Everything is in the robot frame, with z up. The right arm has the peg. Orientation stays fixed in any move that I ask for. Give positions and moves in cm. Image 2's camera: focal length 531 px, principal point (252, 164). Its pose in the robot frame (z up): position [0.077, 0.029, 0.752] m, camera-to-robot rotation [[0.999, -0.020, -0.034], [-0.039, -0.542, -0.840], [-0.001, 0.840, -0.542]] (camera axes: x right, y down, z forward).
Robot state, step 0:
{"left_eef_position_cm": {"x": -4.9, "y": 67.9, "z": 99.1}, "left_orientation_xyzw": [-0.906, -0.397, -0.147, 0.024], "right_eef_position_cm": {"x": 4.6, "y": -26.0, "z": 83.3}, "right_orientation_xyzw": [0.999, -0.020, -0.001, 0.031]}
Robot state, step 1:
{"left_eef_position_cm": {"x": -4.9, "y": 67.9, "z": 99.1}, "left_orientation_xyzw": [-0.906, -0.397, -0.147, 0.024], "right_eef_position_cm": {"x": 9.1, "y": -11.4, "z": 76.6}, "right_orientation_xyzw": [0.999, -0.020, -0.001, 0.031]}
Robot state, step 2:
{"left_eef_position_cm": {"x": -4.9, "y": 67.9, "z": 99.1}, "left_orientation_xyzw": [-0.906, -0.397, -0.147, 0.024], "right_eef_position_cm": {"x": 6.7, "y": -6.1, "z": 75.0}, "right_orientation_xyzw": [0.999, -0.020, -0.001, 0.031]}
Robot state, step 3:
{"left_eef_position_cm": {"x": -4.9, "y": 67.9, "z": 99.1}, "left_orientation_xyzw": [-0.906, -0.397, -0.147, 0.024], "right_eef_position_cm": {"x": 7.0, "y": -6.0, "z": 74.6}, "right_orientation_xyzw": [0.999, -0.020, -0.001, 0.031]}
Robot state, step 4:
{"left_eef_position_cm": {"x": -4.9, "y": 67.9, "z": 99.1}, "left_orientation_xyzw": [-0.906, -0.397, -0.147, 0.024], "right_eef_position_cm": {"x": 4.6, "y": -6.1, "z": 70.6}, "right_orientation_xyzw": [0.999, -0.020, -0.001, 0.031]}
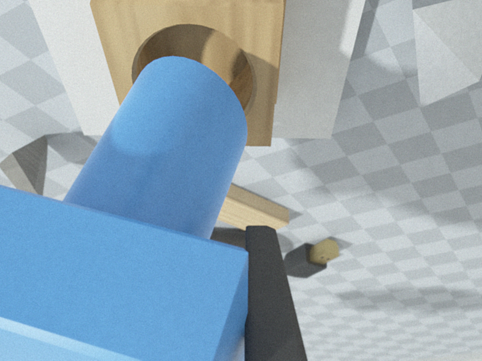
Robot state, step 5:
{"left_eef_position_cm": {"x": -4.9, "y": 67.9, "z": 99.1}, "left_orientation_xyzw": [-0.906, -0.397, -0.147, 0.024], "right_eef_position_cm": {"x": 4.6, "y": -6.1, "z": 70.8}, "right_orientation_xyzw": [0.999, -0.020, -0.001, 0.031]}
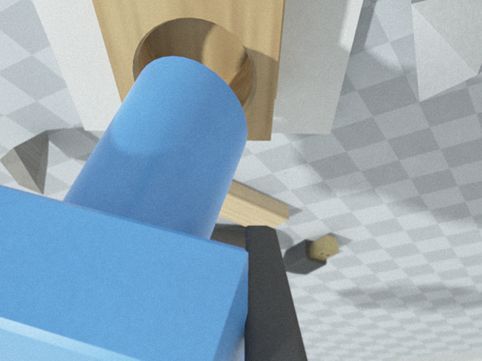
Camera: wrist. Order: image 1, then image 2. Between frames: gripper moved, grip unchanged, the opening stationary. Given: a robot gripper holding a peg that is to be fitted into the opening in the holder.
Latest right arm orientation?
[0.999, -0.020, -0.001, 0.031]
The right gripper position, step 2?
{"x": 6.7, "y": -6.1, "z": 75.0}
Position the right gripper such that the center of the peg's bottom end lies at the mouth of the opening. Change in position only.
{"x": 0.0, "y": 0.0, "z": -1.1}
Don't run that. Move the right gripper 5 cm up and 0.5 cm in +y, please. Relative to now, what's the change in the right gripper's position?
{"x": 0.0, "y": 0.5, "z": 5.0}
